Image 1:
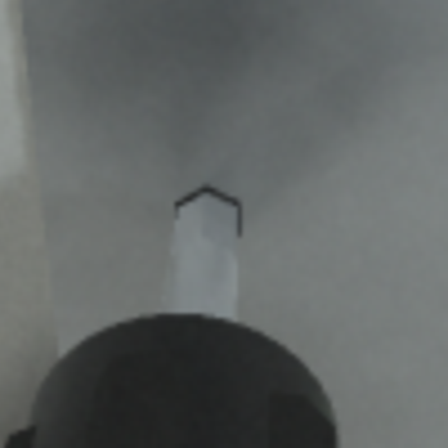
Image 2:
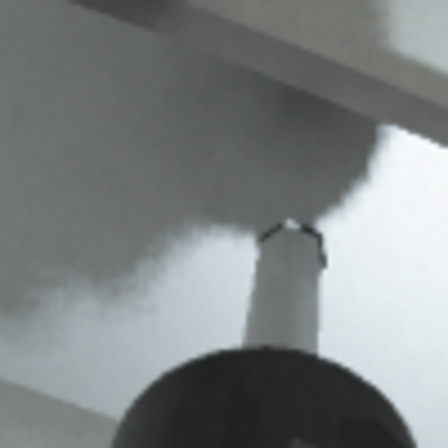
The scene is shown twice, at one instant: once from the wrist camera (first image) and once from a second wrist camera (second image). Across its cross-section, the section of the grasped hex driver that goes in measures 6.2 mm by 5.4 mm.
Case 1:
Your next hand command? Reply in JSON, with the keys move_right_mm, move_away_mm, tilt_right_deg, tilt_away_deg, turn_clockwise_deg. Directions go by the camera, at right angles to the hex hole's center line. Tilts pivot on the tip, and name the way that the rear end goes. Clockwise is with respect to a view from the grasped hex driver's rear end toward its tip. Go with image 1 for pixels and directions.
{"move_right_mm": 0.0, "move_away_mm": -0.1, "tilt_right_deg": 0, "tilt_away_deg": 0, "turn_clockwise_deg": 0}
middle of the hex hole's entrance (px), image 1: [208, 219]
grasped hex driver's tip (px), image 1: [207, 221]
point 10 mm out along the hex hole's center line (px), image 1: [202, 269]
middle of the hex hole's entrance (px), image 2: [292, 253]
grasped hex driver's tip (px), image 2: [290, 253]
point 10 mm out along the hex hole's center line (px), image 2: [286, 303]
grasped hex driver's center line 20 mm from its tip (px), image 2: [278, 361]
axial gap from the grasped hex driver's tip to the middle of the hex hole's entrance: 0 mm
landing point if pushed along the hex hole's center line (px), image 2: [291, 252]
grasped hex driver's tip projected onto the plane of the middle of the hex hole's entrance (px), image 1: [208, 220]
